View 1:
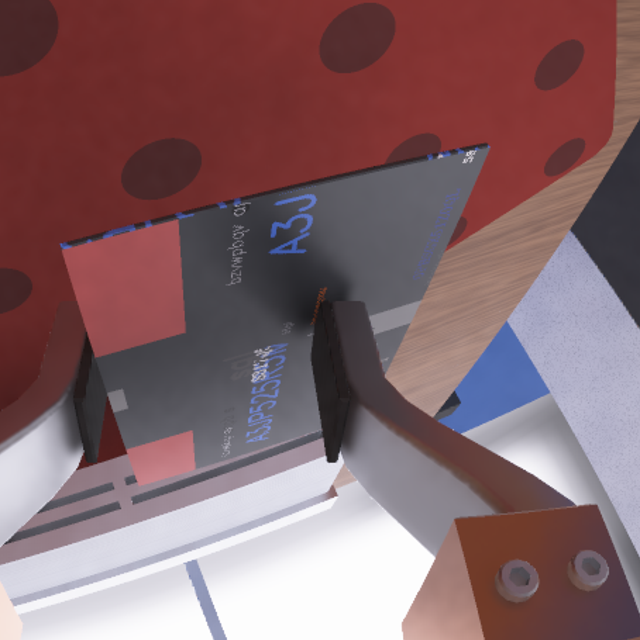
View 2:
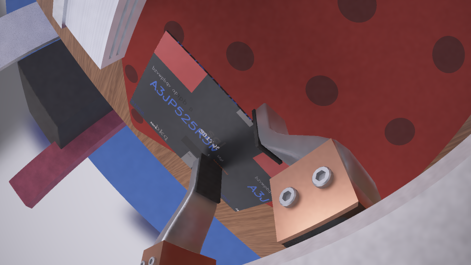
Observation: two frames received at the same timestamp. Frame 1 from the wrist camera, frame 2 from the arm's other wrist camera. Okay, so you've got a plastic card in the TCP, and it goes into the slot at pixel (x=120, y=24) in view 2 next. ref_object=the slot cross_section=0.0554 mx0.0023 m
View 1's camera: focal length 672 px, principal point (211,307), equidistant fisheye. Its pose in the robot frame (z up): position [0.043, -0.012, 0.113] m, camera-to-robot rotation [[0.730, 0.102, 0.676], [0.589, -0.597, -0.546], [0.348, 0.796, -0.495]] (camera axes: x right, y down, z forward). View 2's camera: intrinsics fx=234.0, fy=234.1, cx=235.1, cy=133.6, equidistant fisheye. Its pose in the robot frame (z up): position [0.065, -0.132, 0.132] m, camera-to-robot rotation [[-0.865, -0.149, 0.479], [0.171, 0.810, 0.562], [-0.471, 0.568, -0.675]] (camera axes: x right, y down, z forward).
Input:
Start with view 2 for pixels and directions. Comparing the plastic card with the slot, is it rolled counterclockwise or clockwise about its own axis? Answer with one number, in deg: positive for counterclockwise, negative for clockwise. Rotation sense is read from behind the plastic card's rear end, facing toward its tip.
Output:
-2
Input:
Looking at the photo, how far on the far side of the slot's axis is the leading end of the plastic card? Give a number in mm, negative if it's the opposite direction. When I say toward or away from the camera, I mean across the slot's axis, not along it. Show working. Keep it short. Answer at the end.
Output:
View 2: tip at (144,71), slot at (120,24)
View 1: tip at (254,449), slot at (230,467)
Let g be the gap along the axis, d the offset away from view 2's camera, and s the offset to the right in view 2
s ≈ -6.8 mm
In view 2 it looks 24.2 mm out along the axis: 0.86 g + 0.52 d + 0.02 s = 24.2
In view 1 it looks 4.4 mm out along the axis: 0.31 g + 0.85 d + 0.42 s = 4.4
Solving: g = 29.7 mm, d = -2.3 mm
Answer: -2.3
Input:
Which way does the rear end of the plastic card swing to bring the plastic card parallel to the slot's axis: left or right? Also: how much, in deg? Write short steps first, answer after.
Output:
Tip at (144,71)
50 mm back along its center line: (217,150)
If it were straight, that would be at (217,150)
The difference has a component of 0.0 px right
At about 2.18 px/mm, that's 0.0 / 2.18 = 0.0 mm
Its rear end leans asin(0.0 / 50) = 0° that way
Answer: 0 degrees
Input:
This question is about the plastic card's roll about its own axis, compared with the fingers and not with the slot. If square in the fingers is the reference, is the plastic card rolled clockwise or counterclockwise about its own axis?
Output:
counterclockwise
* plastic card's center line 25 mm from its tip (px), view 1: (262,404)
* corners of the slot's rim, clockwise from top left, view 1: (130,496), (322,429), (325,436), (133,504)
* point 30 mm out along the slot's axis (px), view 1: (233,426)
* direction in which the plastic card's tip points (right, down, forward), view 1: [0.00, 0.53, 0.85]
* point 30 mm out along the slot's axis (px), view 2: (156,63)
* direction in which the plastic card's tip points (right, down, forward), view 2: [-0.68, -0.72, -0.14]
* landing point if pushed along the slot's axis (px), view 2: (108,31)
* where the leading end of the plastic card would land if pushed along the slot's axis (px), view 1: (248,487)
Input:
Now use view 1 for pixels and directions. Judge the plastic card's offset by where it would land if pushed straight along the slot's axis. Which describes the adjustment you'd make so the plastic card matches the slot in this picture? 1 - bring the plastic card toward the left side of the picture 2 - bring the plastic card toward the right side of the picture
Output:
1
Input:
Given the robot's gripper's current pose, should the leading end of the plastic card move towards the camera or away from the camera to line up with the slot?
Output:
away
